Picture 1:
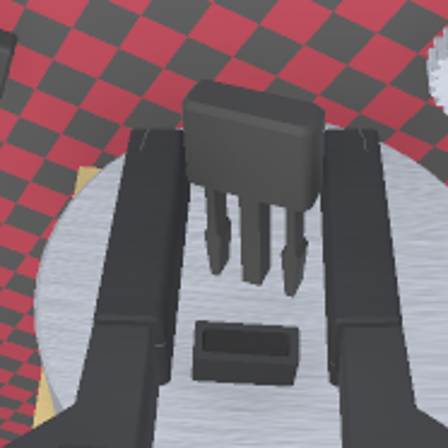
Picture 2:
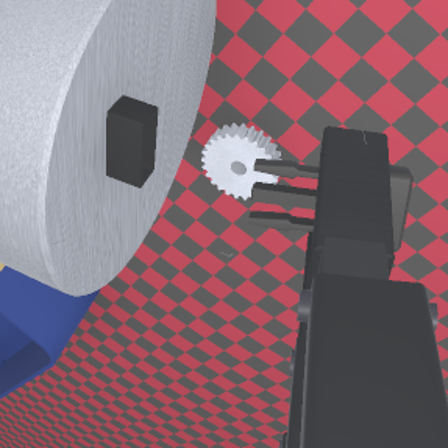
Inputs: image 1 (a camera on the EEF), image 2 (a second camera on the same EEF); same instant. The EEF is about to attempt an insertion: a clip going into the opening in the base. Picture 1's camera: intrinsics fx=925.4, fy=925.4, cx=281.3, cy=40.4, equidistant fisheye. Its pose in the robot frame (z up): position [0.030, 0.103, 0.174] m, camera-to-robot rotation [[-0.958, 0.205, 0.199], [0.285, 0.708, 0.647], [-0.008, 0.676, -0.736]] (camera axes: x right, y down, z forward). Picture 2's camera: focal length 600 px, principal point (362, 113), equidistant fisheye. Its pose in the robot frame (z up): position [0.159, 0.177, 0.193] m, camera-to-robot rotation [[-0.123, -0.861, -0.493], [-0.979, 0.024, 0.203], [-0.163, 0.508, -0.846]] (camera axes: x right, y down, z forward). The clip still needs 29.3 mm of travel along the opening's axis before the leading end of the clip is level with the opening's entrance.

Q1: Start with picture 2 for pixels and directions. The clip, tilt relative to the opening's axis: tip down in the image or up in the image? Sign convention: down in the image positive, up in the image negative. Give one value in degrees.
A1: 11
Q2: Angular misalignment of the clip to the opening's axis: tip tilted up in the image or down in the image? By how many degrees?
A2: Down, 11°
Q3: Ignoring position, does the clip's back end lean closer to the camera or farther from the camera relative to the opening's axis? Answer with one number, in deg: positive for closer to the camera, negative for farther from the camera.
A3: -3
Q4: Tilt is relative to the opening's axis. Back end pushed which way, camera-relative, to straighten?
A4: Toward the camera.
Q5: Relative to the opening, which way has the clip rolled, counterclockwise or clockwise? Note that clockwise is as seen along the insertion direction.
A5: Clockwise
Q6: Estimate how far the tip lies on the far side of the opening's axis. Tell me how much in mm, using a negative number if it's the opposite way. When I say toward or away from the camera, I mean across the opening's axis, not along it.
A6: -2.0
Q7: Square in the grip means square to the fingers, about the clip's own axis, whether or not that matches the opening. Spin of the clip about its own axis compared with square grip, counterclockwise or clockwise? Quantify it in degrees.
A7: Clockwise, 20°
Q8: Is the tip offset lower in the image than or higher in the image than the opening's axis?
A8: Lower
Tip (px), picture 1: (256, 275)
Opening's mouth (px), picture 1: (246, 342)
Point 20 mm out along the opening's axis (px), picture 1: (254, 291)
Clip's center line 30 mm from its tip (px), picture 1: (253, 144)
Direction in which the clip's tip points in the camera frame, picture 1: [0.00, 0.84, 0.54]
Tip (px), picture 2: (252, 191)
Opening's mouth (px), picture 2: (148, 148)
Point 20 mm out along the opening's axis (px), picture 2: (220, 173)
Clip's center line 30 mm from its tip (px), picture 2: (373, 206)
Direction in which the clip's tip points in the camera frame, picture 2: [-0.99, -0.13, -0.09]
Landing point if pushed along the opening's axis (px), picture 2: (144, 153)
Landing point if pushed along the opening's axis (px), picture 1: (245, 353)
